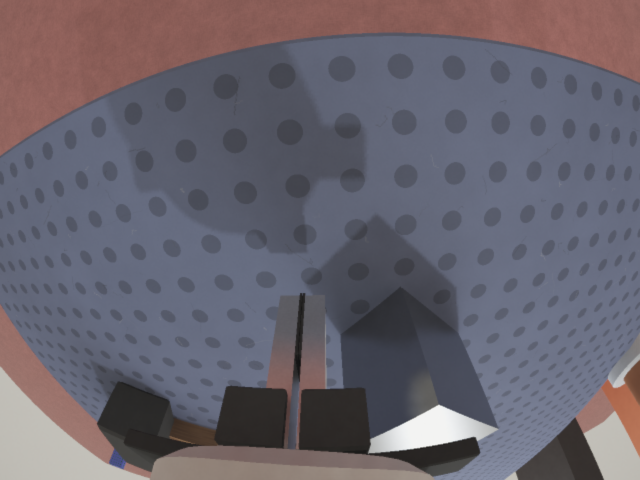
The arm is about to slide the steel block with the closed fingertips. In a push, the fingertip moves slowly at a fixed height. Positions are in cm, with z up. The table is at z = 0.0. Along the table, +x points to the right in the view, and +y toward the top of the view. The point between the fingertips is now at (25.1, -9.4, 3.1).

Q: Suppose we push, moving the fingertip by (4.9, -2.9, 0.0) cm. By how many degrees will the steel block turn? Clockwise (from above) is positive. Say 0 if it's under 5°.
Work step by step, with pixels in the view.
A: The push goes from (304, 308) to (405, 350).
In the view, it goes mostly right.
The center of mass is at (415, 382). Projected to the push's height, it's at (413, 374).
The push's line passes above the center of mass.
Pushing right, above the center of mass, turns it clockwise.
Answer: 24

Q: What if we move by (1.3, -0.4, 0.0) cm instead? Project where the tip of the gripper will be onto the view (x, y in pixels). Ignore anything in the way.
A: (335, 316)

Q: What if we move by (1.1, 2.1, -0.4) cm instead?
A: (331, 261)
